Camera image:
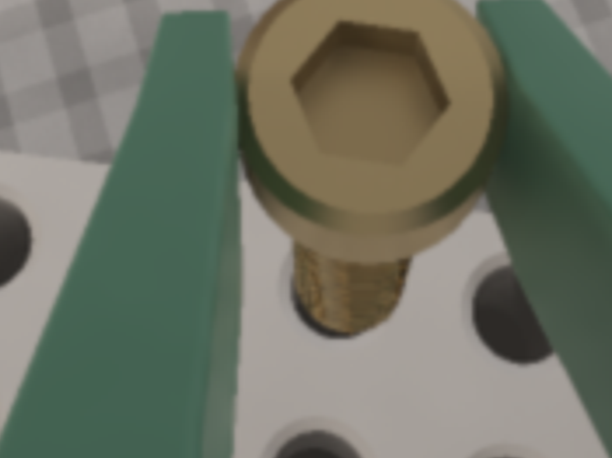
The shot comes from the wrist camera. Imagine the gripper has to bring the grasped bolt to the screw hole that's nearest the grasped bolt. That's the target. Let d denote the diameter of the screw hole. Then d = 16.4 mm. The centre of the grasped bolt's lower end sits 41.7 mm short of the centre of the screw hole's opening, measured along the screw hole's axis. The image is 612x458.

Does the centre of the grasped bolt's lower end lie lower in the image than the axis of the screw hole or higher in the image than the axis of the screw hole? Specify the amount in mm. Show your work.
Tip at [349, 276], screw hole at [338, 287]
Gap along the axis ≈ 41.7 mm
Pushed straight in, it lands at [341, 316]
Its miss has a component of 28.7 px down in the image
Scale that way ≈ 6.14 px/mm
Offset = 28.7 / 6.14 = 4.7 mm
So: lower, 4.7 mm
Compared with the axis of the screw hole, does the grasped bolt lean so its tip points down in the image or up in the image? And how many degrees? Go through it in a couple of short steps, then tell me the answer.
Tip at [349, 276]
50 mm back along its center line: [358, 193]
If it were straight, that would be at [365, 203]
The difference has a component of 10.2 px up in the image
At about 9.0 px/mm, that's 10.2 / 9.0 = 1.1 mm
Its upper end leans asin(1.1 / 50) = 1° that way, so its tip points down in the image
So: down, 1 deg
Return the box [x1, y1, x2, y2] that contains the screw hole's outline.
[290, 238, 386, 338]
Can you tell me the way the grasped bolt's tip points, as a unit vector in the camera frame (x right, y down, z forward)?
[0.05, 0.45, 0.89]
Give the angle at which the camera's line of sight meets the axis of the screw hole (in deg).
9 deg
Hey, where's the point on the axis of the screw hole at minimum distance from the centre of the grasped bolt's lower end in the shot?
[346, 242]
